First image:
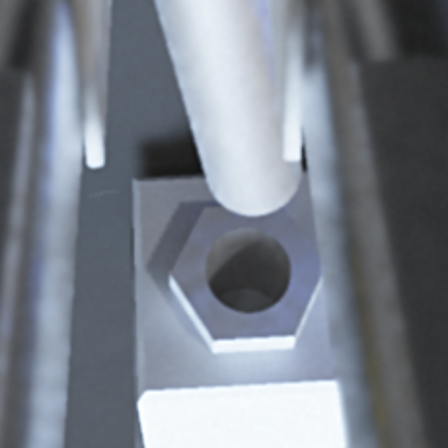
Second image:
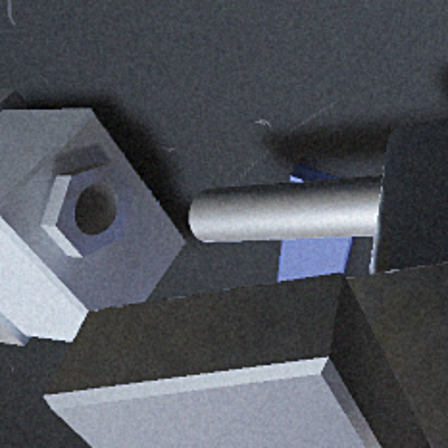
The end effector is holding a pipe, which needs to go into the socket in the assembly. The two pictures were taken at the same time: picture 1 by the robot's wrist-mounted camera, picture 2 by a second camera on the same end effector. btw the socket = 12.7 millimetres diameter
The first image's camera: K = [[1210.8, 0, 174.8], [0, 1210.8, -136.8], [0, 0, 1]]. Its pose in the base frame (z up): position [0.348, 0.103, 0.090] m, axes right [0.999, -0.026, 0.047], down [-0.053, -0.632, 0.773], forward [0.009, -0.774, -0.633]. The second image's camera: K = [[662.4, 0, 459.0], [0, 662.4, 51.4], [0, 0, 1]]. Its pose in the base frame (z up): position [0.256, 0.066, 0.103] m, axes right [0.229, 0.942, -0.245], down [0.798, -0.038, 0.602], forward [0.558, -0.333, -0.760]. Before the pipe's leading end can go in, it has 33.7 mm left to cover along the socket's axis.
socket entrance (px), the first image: (248, 269)
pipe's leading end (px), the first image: (253, 169)
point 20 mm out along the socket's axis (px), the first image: (251, 214)
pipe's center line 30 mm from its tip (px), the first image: (226, 46)
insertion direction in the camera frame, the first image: [0.03, 0.63, 0.77]
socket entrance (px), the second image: (97, 208)
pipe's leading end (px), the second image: (209, 214)
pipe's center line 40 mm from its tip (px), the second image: (358, 206)
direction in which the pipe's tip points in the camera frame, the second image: [-0.91, 0.14, 0.39]
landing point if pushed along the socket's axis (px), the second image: (97, 208)
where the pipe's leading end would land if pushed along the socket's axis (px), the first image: (248, 270)

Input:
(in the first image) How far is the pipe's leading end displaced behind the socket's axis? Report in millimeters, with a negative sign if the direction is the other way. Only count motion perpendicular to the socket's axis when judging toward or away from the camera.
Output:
0.0

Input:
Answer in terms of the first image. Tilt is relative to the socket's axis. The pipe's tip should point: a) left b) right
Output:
a
